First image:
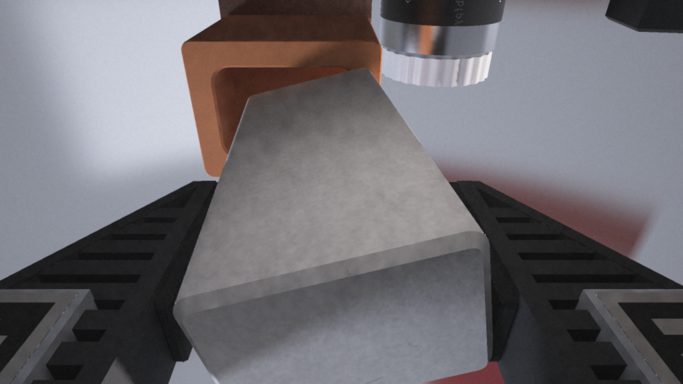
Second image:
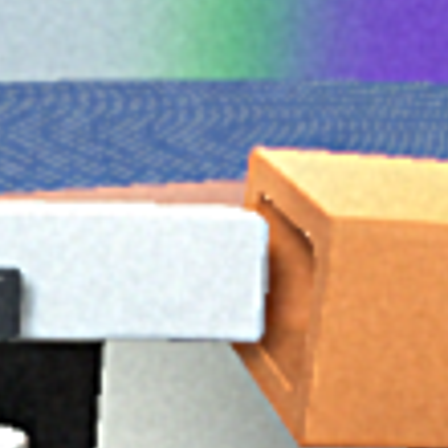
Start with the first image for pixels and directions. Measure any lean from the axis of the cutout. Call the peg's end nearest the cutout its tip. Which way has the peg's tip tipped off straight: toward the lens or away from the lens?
Away from the lens, by 3.2°.

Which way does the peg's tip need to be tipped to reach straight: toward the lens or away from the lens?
Toward the lens, by 3.2°.

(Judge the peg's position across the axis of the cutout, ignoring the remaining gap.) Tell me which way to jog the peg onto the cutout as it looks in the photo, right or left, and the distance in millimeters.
Left, 8.5 millimeters

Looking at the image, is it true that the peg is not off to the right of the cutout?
No

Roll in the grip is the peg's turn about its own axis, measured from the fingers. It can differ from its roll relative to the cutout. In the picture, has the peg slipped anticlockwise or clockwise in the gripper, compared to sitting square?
anticlockwise

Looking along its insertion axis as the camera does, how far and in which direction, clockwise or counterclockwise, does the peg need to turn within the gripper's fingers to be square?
It needs to turn 12.7° clockwise in the fingers.

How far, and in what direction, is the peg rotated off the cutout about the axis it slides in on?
12.6 degrees counterclockwise

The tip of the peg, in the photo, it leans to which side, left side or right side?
left
